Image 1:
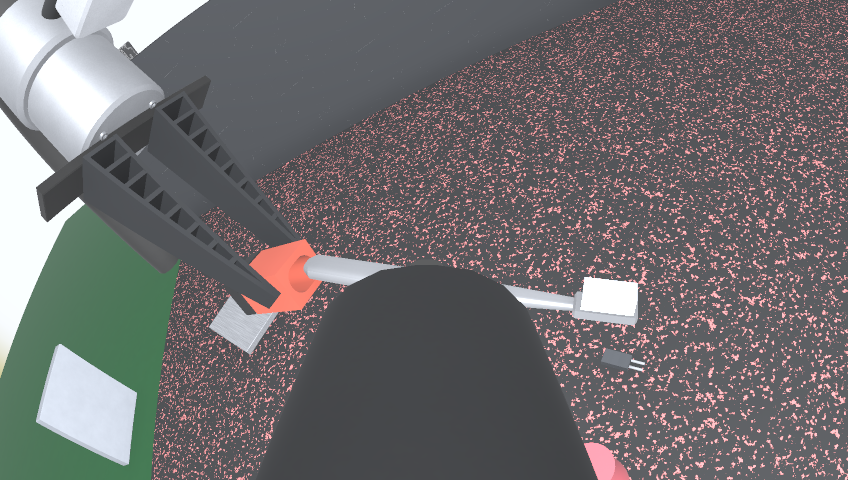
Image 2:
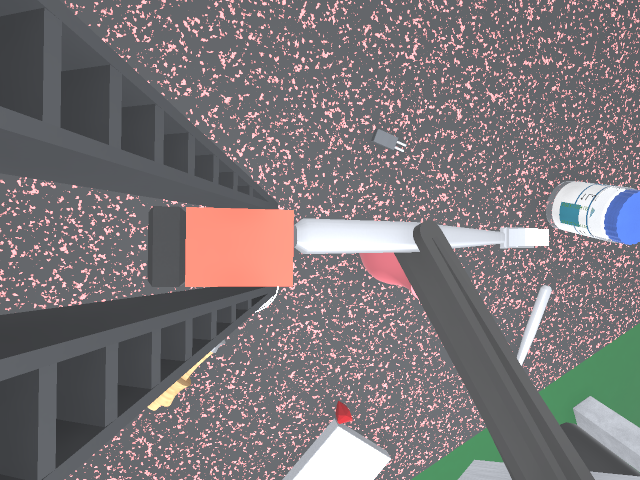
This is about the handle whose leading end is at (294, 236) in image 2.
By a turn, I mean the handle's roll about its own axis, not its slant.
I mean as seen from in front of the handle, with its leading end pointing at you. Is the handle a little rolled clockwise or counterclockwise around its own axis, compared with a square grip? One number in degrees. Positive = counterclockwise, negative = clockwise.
-20

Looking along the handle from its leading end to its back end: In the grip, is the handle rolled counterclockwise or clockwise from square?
clockwise
